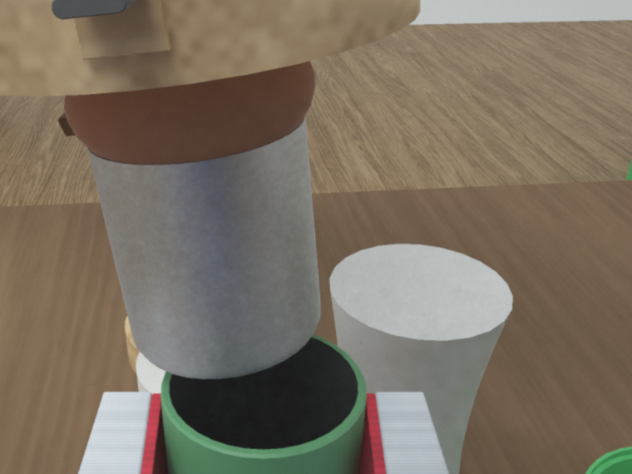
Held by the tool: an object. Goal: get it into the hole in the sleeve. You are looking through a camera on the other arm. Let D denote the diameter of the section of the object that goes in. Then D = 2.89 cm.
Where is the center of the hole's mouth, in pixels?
(263, 382)
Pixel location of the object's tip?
(227, 324)
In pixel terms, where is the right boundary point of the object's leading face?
(316, 314)
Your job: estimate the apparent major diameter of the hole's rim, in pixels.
189
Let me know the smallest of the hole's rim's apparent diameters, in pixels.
120
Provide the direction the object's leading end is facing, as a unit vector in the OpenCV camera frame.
[0.11, 0.87, 0.49]
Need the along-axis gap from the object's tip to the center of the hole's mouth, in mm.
8.3
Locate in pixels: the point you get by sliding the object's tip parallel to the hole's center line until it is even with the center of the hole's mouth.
(229, 366)
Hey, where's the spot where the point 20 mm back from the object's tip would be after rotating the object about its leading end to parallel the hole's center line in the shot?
(224, 205)
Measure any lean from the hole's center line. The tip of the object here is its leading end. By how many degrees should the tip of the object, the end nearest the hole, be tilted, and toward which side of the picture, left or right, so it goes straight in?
6° to the left
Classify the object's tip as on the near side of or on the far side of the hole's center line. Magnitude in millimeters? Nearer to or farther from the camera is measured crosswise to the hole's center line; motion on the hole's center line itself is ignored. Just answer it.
4.0 mm to the far side
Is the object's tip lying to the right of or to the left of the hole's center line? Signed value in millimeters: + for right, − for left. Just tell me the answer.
-5.4
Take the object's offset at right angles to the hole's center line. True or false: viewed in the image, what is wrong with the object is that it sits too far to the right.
False
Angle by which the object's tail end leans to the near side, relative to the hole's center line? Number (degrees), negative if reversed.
-2
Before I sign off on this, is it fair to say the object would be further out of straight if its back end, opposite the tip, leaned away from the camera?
Yes
